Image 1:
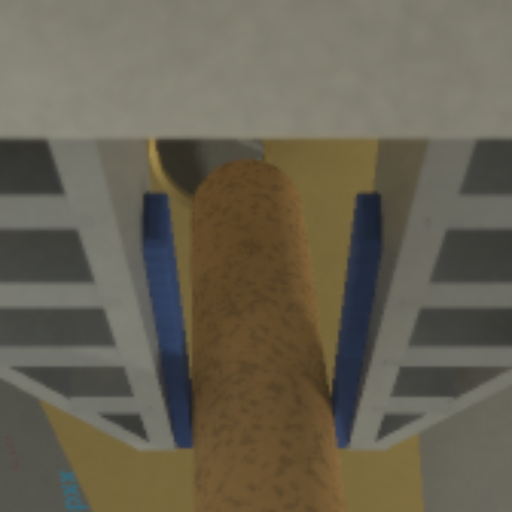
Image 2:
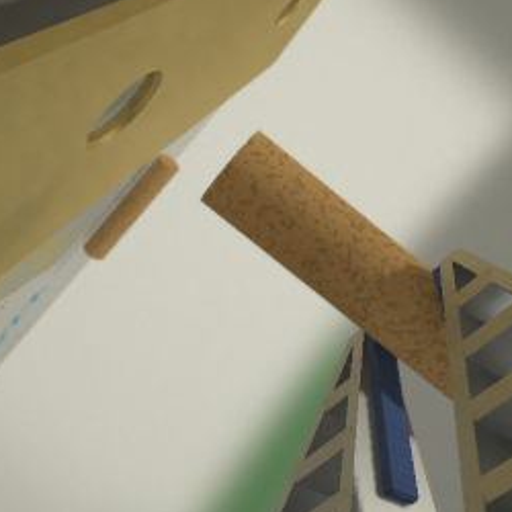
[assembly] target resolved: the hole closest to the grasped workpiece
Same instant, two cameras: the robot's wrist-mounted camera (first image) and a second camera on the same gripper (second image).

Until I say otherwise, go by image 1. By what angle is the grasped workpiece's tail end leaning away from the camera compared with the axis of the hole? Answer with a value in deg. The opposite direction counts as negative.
1

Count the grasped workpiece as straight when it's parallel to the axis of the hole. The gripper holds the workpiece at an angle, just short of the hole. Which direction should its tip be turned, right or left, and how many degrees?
Right, 2 degrees
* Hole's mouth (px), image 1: [210, 151]
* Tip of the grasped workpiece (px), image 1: [247, 219]
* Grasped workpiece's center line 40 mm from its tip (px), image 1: [263, 436]
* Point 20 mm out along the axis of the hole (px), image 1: [207, 229]
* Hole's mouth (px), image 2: [125, 110]
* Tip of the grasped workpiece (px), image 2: [230, 165]
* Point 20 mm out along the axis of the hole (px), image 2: [225, 196]
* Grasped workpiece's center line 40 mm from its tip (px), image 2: [429, 326]
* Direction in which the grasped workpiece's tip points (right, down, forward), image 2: [-0.77, -0.63, -0.08]
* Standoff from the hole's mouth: 17.5 mm
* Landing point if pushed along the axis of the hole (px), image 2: [141, 88]
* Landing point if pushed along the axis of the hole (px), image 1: [245, 151]

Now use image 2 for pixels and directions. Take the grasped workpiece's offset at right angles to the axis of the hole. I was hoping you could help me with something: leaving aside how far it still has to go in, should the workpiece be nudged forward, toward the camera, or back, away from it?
back
